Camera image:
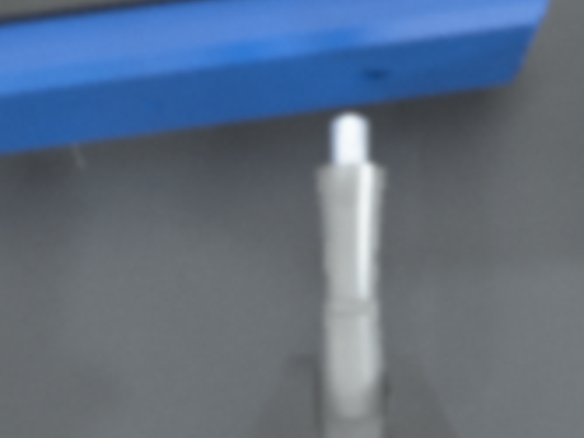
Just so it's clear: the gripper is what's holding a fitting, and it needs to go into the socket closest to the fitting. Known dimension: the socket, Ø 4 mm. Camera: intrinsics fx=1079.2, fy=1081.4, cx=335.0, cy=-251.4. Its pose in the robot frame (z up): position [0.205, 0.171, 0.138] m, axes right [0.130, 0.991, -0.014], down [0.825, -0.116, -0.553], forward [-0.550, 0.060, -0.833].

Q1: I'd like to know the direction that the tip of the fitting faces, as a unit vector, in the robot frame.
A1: [-0.99, 0.13, 0.01]
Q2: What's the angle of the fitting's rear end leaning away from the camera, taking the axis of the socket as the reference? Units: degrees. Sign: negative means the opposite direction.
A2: 0
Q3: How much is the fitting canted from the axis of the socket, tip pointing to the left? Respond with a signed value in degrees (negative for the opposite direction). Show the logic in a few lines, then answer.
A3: Tip at [349, 121]
20 mm back along its center line: [351, 342]
If it were straight, that would be at [379, 340]
The difference has a component of 27.6 px to the left
At about 10.76 px/mm, that's 27.6 / 10.76 = 2.6 mm
Its rear end leans asin(2.6 / 20) = 7° that way, so its tip points to the right
Answer: -7
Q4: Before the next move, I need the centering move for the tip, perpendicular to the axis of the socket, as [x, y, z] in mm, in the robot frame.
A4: [0.0, 3.3, -5.4]
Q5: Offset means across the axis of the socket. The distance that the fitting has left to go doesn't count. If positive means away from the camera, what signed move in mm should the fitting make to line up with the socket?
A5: +5.5 mm
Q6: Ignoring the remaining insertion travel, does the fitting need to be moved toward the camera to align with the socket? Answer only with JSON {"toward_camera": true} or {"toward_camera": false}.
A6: {"toward_camera": false}
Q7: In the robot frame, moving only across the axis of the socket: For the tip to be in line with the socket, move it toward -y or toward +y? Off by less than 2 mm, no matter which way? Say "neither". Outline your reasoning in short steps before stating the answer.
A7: Move to the right ≈ 3.1 mm, along [0.00, 1.00, 0.05]
Move further from the camera ≈ 5.5 mm, along [0.00, 0.05, -1.00]
y: 3.1 × 1.0 + 5.5 × 0.05 = 3.4 mm
Answer: +y
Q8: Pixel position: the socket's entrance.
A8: [372, 75]
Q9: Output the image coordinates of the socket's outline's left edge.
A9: [354, 78]
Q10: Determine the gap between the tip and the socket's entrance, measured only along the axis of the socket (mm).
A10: 5.9
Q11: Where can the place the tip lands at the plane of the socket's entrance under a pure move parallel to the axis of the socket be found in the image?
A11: [342, 64]
